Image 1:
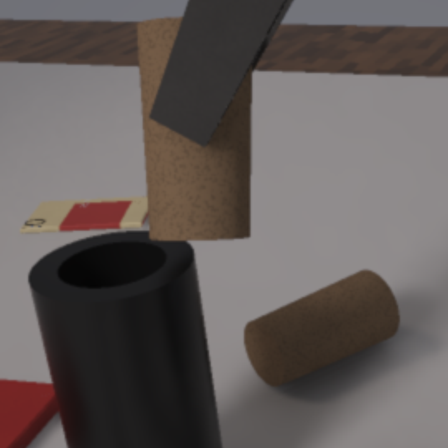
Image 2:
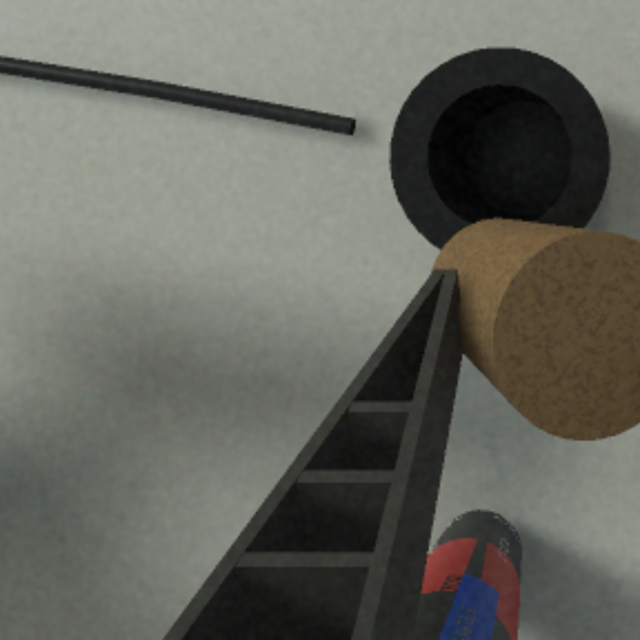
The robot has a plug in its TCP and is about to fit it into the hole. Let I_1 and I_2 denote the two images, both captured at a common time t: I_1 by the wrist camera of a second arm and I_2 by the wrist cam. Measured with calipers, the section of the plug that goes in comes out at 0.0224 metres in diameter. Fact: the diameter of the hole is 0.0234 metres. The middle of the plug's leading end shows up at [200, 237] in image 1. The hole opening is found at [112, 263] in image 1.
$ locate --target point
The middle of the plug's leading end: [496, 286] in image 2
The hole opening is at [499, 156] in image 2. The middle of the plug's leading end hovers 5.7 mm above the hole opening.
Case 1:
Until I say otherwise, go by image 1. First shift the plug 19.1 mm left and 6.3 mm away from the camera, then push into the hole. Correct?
No. Tilt the plug's tail end 7° left and 20° towards the camera, pivoting on its tip. Then make that move, and slide it straight in.
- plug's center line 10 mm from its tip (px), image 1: [199, 190]
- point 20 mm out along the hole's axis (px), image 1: [96, 176]
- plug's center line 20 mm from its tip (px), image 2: [534, 305]
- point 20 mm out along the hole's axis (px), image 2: [484, 155]
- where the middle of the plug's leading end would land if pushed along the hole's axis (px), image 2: [500, 282]
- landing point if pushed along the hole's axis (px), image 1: [203, 261]
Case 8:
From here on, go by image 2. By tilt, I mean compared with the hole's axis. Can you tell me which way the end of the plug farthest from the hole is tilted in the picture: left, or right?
Right
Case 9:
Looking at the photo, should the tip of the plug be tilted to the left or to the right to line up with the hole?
To the right.
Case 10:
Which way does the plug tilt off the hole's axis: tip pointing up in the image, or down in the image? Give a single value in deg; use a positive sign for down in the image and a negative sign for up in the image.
-1
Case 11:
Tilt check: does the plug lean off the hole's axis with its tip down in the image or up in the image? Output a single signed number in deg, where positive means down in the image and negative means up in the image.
-1
